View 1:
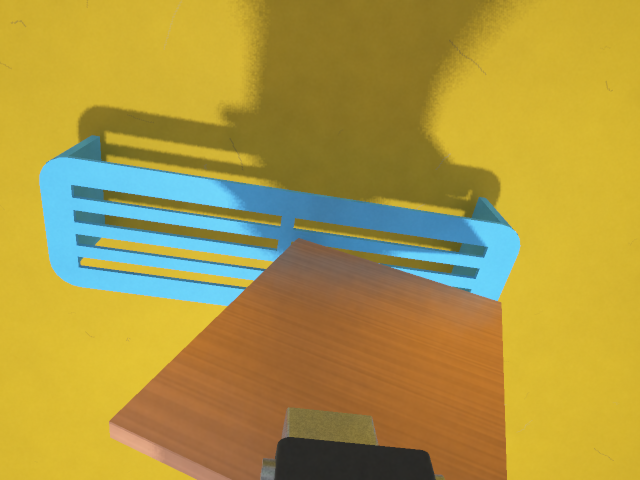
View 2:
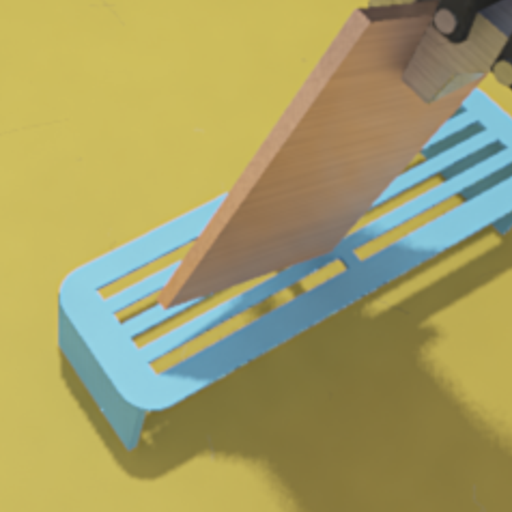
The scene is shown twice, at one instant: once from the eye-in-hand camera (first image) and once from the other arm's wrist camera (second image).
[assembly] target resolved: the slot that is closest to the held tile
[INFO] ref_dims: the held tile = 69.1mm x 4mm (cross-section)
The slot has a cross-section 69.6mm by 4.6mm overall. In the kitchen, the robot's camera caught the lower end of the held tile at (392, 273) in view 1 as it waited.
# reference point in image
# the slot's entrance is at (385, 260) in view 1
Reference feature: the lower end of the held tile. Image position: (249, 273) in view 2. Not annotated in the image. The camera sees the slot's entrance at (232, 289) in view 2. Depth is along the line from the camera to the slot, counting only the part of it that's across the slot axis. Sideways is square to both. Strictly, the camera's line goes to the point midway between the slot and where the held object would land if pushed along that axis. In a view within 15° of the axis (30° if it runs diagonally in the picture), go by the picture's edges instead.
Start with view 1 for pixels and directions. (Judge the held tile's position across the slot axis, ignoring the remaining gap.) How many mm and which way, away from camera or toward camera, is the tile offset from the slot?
3.0 mm toward the camera.
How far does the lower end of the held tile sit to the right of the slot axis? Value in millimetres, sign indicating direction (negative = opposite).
1.1
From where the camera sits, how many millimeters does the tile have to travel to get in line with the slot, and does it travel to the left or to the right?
1.1 mm, to the left
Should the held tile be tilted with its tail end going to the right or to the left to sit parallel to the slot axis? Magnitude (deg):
right, 18.0 degrees
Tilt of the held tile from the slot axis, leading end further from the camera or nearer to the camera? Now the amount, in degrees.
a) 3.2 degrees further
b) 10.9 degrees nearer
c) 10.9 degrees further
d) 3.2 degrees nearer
c
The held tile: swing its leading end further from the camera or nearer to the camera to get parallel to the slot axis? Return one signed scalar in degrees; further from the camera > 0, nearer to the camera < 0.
-10.9
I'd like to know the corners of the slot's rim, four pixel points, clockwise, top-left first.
(291, 241), (479, 268), (475, 279), (289, 252)
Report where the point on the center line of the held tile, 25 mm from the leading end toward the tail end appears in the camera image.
(375, 311)
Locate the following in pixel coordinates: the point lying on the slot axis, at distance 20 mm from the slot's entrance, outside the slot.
(394, 292)
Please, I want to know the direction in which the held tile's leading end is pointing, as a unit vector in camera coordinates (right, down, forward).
[0.34, -0.37, 0.86]
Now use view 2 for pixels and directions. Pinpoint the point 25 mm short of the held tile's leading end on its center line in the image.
(297, 213)
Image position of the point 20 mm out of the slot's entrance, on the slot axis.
(246, 253)
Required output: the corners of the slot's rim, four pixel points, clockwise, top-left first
(129, 337), (320, 234), (330, 245), (138, 349)
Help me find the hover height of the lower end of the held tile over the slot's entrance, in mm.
13.4 mm
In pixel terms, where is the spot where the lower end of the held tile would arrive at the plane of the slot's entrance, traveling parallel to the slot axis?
(240, 297)
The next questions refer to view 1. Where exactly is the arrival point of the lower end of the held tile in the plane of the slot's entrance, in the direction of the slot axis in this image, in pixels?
(387, 253)
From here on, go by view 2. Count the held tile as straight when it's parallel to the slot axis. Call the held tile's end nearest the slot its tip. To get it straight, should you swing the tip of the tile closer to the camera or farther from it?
farther
